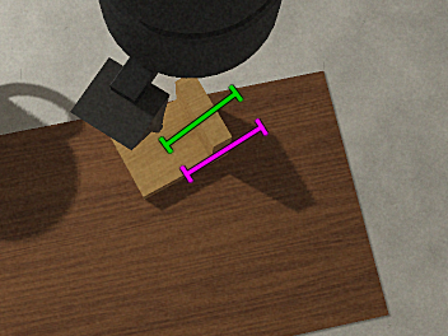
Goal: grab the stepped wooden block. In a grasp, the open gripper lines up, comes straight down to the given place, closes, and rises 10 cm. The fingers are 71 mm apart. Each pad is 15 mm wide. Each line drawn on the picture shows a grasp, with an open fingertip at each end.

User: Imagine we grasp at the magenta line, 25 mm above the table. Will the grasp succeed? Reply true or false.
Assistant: true
